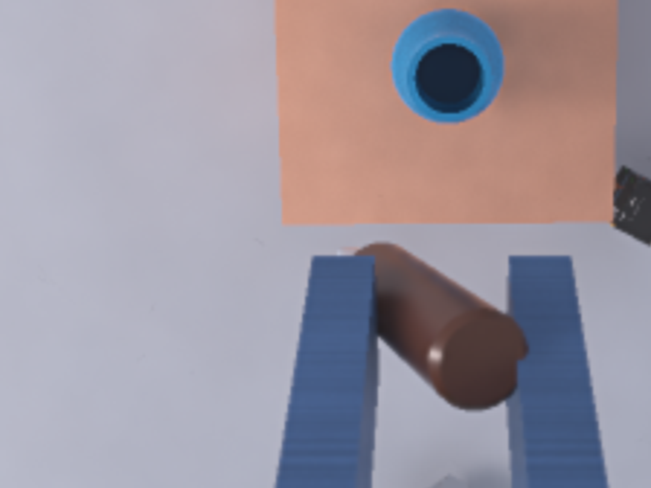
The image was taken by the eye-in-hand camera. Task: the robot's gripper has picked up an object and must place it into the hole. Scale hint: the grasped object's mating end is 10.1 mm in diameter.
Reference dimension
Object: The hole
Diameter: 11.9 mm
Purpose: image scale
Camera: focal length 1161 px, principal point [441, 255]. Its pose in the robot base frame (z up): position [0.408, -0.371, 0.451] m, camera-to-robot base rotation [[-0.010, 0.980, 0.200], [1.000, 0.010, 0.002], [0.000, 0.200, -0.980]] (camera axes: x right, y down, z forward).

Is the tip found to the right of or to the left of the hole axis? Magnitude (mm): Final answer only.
left, 19 mm
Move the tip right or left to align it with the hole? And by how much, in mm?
right, 19 mm
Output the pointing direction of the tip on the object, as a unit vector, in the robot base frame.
[0.01, -0.31, -0.95]
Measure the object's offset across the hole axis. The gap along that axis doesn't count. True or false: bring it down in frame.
False
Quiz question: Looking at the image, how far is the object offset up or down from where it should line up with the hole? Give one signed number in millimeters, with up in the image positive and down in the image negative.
-30 mm
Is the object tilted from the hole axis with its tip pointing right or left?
left
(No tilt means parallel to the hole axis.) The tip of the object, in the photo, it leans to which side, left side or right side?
left
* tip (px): [342, 252]
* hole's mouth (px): [449, 78]
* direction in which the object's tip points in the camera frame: [-0.31, -0.19, 0.93]
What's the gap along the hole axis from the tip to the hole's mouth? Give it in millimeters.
Hard to tell when looking along the axis: probably 0 to 8 mm. A side view would settle it.
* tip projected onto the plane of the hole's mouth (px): [342, 251]
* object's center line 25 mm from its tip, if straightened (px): [329, 284]
